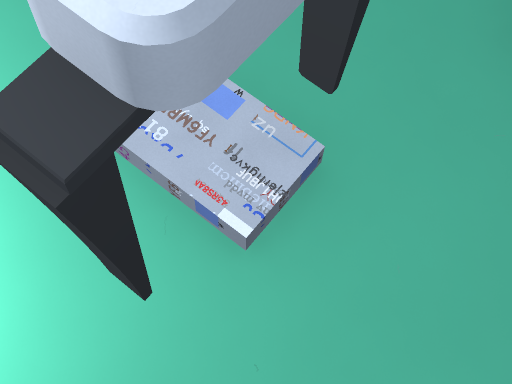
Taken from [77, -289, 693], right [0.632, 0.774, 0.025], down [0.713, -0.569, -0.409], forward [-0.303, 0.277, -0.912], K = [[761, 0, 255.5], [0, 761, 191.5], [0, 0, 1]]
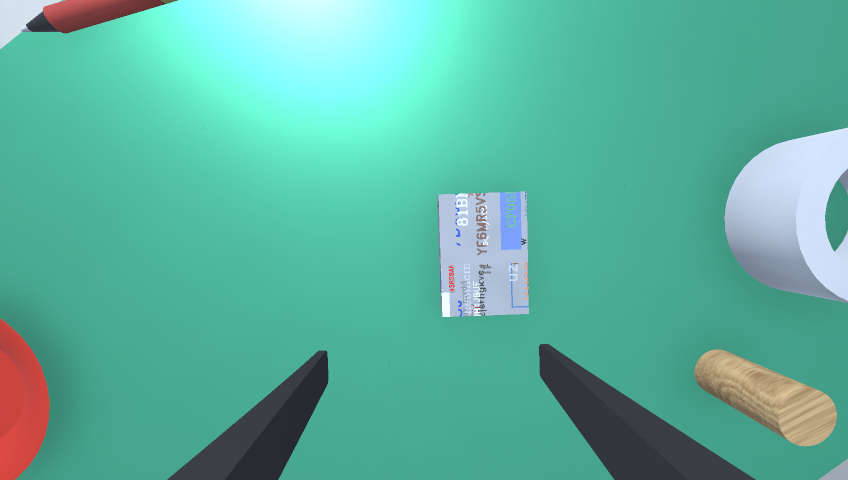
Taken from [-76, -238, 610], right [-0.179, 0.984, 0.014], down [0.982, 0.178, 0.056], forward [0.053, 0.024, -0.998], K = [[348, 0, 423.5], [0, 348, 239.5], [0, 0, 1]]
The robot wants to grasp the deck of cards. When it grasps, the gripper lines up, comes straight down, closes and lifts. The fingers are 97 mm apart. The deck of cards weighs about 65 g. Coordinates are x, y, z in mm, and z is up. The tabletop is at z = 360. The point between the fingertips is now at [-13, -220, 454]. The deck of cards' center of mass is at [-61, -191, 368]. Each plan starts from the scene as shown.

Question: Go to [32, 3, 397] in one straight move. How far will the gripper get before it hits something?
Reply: About 163 mm

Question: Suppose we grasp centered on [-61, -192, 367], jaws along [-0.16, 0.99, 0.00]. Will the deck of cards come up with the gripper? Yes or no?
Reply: Yes

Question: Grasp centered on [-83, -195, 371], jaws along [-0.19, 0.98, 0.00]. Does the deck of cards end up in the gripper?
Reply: Yes

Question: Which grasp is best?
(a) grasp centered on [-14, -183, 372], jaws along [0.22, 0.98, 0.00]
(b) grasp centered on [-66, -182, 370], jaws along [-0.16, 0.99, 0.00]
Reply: (b)

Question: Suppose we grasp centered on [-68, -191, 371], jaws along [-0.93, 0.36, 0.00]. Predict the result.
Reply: A finger hits the deck of cards on the way in.

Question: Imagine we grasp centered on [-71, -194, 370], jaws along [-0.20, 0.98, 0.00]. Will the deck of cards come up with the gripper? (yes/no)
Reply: yes

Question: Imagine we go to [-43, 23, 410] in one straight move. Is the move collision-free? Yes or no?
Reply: Yes

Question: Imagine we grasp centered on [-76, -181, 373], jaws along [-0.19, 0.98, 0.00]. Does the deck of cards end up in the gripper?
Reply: Yes.

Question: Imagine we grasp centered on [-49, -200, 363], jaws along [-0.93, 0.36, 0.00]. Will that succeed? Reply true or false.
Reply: false

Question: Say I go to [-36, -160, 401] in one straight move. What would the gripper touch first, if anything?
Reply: Nothing

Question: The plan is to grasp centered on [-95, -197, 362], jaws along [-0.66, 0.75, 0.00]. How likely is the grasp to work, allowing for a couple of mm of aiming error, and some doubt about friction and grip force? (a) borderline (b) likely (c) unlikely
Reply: c

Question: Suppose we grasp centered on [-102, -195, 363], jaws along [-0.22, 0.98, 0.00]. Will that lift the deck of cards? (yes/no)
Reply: yes
